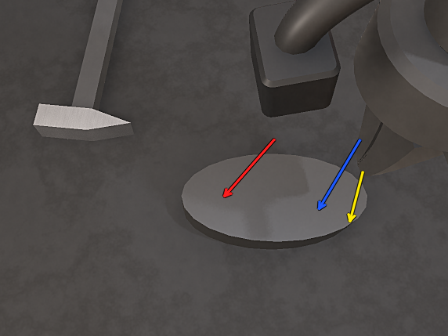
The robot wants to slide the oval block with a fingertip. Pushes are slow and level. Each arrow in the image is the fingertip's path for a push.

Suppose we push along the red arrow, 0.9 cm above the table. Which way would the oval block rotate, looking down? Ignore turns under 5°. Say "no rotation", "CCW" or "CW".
CCW
